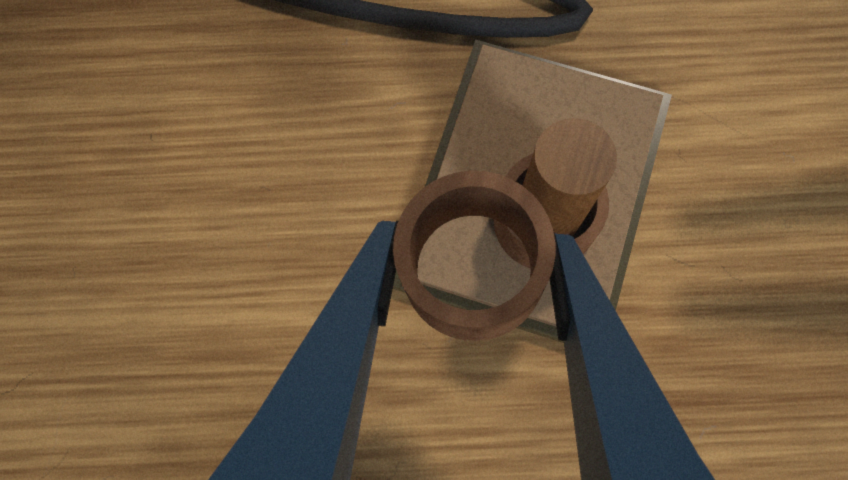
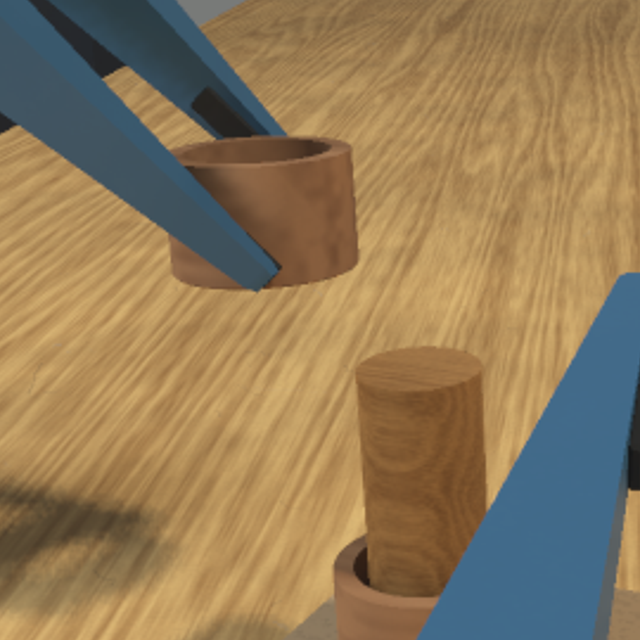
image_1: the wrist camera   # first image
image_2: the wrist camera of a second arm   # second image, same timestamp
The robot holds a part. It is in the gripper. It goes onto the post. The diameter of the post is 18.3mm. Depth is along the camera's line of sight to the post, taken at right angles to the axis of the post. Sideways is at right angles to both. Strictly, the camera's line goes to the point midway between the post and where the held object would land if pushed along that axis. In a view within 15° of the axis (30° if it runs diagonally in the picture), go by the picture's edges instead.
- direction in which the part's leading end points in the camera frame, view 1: [0.06, 0.26, 0.96]
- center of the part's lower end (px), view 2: (267, 267)
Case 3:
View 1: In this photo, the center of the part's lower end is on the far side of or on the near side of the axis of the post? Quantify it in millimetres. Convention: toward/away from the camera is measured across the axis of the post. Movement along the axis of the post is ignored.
near side, 34.8 mm
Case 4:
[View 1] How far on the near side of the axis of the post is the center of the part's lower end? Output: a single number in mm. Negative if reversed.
34.8
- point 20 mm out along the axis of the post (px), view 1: (594, 117)
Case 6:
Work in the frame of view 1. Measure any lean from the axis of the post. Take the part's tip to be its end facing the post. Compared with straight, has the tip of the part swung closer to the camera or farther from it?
farther
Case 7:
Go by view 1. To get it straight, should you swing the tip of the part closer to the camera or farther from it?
closer
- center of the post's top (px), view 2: (419, 367)
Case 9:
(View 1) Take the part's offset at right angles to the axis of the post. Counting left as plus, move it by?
-11.5 mm
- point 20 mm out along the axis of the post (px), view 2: (412, 236)
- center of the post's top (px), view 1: (575, 155)
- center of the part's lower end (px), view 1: (473, 269)
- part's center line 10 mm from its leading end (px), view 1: (473, 258)
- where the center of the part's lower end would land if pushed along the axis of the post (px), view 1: (471, 278)
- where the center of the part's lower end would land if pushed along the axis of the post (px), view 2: (271, 314)
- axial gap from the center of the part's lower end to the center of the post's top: 8.0 mm
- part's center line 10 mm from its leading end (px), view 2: (261, 205)
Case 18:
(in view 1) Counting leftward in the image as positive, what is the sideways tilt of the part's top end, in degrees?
2°
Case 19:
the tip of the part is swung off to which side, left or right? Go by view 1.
right
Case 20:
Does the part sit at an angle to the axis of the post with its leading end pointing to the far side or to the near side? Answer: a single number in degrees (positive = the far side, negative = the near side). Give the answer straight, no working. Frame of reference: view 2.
-3
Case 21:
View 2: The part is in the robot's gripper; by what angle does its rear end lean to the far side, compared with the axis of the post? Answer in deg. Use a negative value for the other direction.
3
